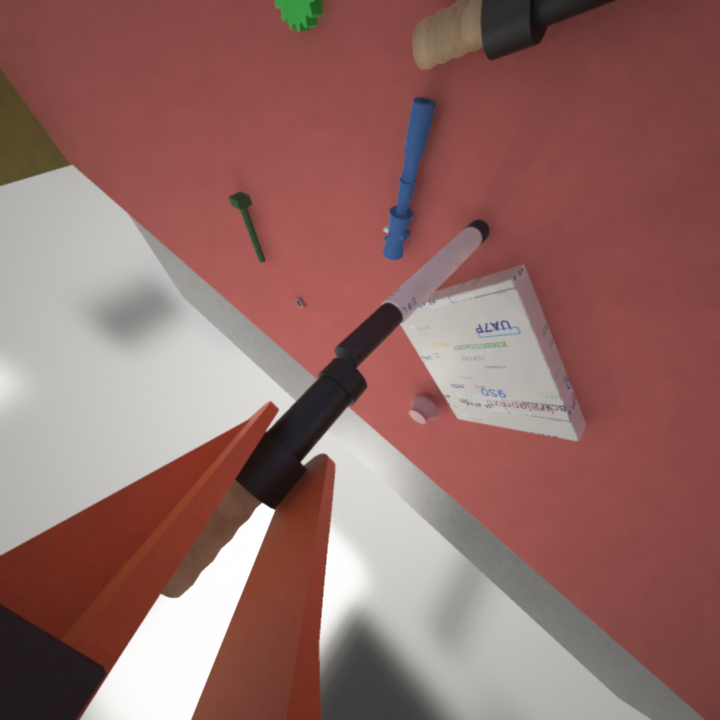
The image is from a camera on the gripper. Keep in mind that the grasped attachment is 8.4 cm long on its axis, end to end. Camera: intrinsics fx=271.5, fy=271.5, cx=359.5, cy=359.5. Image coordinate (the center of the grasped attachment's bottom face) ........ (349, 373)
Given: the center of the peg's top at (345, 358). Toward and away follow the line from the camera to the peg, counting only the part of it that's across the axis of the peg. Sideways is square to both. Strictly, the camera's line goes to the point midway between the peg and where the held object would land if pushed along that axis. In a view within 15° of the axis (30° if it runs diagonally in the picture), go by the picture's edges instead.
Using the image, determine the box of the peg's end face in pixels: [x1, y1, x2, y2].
[334, 346, 356, 369]
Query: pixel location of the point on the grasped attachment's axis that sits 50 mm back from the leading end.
(257, 476)
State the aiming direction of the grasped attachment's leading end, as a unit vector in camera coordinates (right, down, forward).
[0.61, -0.67, 0.43]
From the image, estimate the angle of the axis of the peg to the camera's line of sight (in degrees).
66 deg
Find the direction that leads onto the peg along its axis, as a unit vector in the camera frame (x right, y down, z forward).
[0.64, -0.64, 0.43]
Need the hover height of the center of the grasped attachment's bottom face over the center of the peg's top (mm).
2.0 mm
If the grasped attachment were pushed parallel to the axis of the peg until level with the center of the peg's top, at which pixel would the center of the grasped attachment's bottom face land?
(352, 370)
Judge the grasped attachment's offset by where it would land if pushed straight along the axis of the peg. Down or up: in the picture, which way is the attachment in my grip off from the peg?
down
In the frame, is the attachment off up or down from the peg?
down
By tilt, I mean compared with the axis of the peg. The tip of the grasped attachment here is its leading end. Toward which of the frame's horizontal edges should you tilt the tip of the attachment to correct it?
Toward the bottom edge
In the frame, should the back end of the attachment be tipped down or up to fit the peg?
up
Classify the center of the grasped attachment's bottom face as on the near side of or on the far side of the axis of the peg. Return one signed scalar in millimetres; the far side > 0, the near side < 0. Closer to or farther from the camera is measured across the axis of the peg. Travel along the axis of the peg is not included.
3.6
